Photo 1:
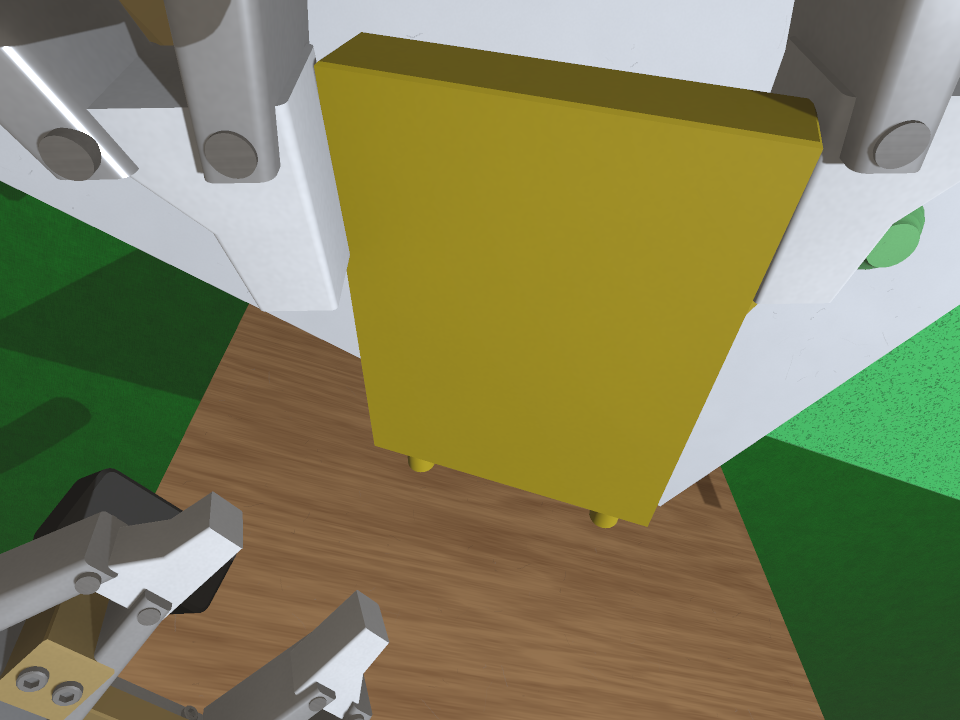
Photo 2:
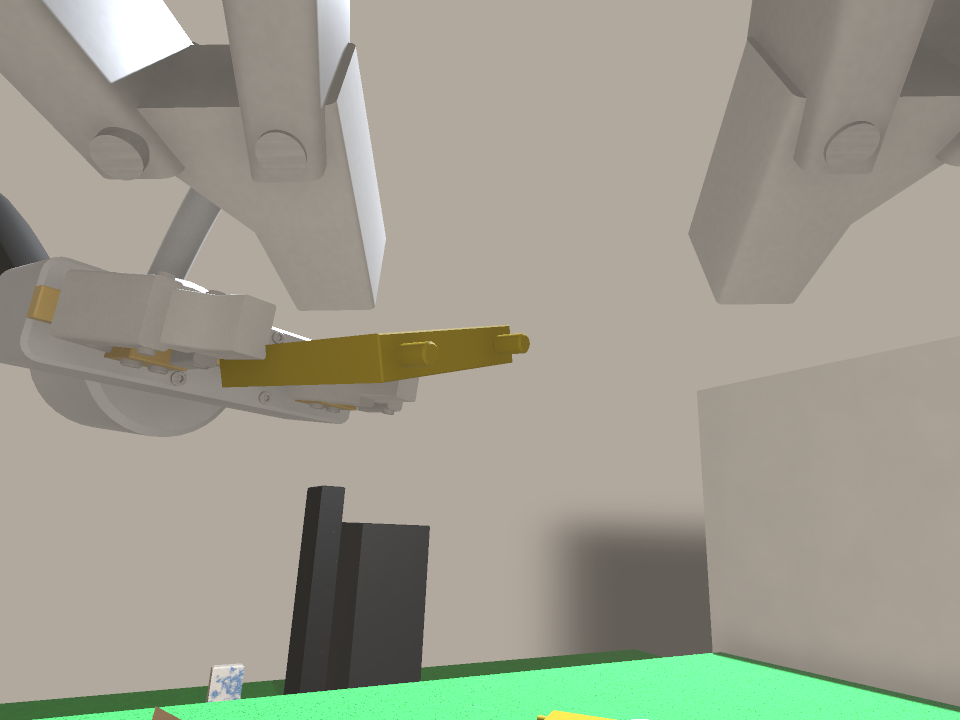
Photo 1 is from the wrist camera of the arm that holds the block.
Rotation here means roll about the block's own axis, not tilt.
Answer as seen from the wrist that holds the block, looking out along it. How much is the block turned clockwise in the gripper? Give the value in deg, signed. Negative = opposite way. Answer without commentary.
19
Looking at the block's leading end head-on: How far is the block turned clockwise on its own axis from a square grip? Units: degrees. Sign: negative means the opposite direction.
-19
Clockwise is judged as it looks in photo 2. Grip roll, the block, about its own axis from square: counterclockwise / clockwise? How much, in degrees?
19 deg counterclockwise
